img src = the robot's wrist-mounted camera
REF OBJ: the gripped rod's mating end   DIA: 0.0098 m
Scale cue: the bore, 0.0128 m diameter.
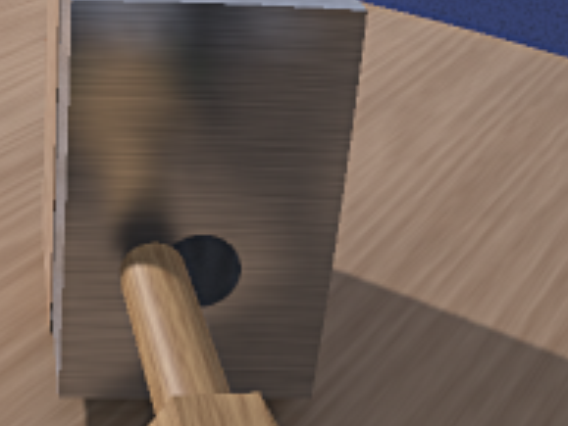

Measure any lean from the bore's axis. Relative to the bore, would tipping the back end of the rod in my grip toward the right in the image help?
No
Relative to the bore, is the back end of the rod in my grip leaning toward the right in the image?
Yes
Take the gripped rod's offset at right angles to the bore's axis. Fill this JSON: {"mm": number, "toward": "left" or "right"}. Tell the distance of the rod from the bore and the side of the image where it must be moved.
{"mm": 7.0, "toward": "right"}
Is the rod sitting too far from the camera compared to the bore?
No
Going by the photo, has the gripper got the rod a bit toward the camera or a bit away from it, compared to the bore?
A bit toward the camera, 4.8 mm.
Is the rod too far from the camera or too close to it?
Too close to the camera, by 4.8 mm.
